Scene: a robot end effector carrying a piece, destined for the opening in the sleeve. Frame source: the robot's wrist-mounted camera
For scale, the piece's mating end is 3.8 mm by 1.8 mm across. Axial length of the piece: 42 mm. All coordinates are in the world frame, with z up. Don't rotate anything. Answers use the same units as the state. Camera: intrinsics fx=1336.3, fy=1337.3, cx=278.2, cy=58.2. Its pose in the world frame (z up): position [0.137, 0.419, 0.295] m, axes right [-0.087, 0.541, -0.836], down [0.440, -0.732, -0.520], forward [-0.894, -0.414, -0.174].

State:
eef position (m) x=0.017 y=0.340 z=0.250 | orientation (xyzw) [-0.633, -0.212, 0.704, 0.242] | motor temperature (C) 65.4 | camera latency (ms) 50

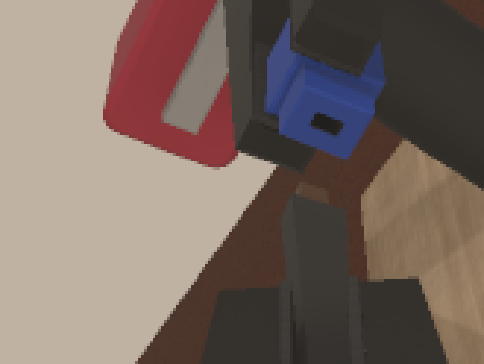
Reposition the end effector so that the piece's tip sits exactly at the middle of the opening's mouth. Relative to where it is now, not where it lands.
x=-0.022 y=-0.001 z=-0.002

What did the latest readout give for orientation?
[-0.633, -0.212, 0.704, 0.242]
